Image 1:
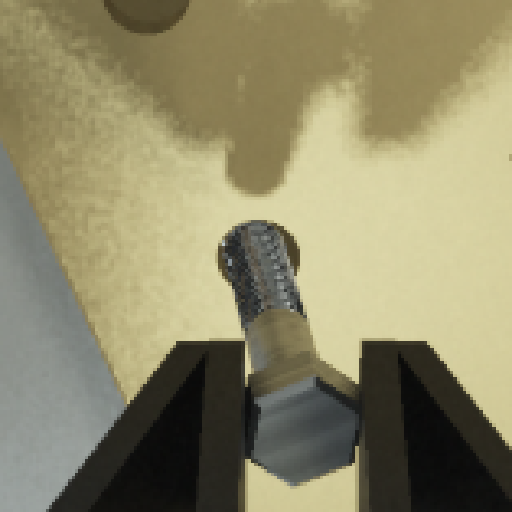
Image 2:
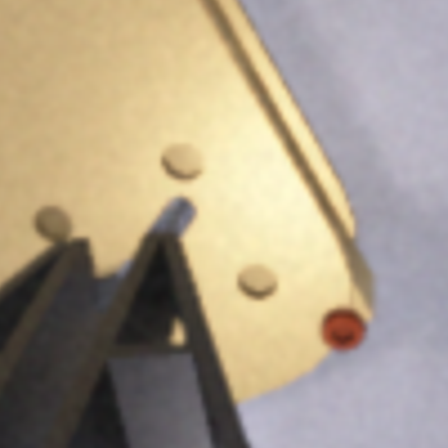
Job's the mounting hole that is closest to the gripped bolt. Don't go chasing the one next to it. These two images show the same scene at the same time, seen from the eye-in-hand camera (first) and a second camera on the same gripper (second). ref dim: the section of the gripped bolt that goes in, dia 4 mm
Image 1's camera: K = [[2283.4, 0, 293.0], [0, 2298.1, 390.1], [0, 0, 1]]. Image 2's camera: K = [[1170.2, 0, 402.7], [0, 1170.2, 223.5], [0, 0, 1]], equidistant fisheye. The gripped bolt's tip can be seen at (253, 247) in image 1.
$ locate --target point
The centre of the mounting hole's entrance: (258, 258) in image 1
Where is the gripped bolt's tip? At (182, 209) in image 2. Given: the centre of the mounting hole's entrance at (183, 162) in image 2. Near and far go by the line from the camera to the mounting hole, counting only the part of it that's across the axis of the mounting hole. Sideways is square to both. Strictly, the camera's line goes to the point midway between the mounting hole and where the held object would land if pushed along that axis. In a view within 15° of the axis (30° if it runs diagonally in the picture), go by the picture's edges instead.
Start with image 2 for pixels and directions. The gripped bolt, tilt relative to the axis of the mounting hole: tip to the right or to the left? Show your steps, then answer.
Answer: Tip at (182, 209)
10 mm back along its center line: (156, 247)
If it were straight, that would be at (168, 249)
The difference has a component of 12.3 px to the left
At about 8.67 px/mm, that's 12.3 / 8.67 = 1.4 mm
Its tail end leans asin(1.4 / 10) = 8° that way, so its tip points to the right
So: right
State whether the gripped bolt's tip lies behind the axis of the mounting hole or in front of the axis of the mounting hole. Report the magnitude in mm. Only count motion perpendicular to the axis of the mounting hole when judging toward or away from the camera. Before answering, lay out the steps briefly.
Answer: Image 2: tip at (182, 209), mounting hole at (183, 162)
Image 1: tip at (253, 247), mounting hole at (258, 258)
Let g be the gap along the axis, d the offset away from image 2's camera, and s the offset to the right in image 2
s ≈ 1.8 mm
In image 2 it looks 5.4 mm out along the axis: 0.45 g + 0.89 d - 0.01 s = 5.4
In image 1 it looks -0.6 mm out along the axis: 0.43 g - 0.82 d - 0.39 s = -0.6
Solving: g = 6.0 mm, d = 3.0 mm
So: behind, 3.0 mm
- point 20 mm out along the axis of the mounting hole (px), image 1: (254, 406)
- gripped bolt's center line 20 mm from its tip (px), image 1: (299, 413)
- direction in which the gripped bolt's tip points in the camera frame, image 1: [-0.14, -0.51, 0.85]
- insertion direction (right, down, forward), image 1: [0.00, -0.48, 0.88]
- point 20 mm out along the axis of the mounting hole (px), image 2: (154, 239)
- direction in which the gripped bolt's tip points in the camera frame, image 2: [0.14, -0.45, 0.88]
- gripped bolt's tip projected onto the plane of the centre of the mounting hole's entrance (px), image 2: (189, 187)
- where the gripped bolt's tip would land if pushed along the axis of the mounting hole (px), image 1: (255, 208)
